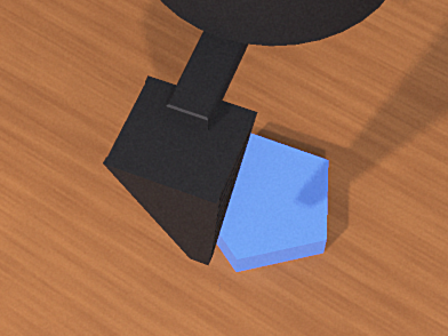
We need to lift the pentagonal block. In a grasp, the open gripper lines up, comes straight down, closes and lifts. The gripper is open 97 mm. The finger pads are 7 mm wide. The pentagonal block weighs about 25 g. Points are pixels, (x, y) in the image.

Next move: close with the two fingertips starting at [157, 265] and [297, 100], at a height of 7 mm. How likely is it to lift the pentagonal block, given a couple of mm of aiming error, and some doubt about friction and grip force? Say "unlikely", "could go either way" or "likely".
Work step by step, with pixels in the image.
Way in: clear.
The fingers overlap it by 5 mm from their tips.
Width at the pads: 43 mm
Once gripped, the pads press on it about 20° from head-on.
Weight: about 25 g
Center of mass: [264, 201], 17 mm horizontally from the middle of where it's gripped
The pads can hold that.
Answer: likely
